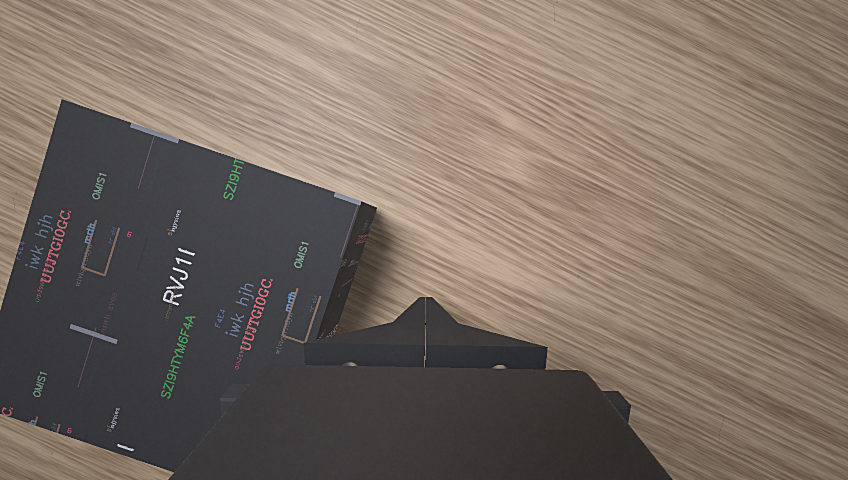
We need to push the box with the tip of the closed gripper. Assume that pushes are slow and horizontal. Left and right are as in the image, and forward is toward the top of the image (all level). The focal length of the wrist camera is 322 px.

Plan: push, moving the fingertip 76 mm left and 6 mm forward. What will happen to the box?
It slides along with almost no turn.
